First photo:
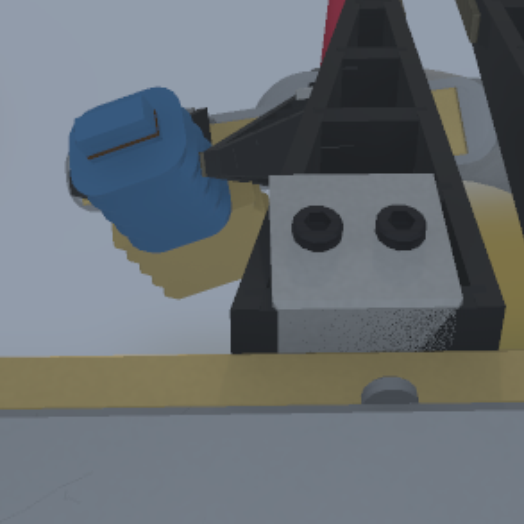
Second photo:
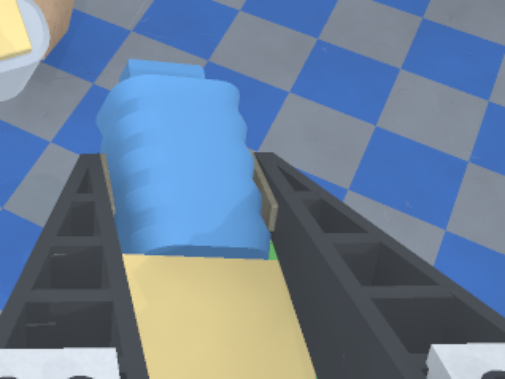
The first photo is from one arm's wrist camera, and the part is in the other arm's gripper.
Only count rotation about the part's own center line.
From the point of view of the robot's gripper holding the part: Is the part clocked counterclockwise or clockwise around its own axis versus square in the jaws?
clockwise
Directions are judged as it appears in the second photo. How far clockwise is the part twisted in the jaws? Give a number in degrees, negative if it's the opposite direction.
13
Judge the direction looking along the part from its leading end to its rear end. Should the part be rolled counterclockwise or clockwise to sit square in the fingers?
clockwise
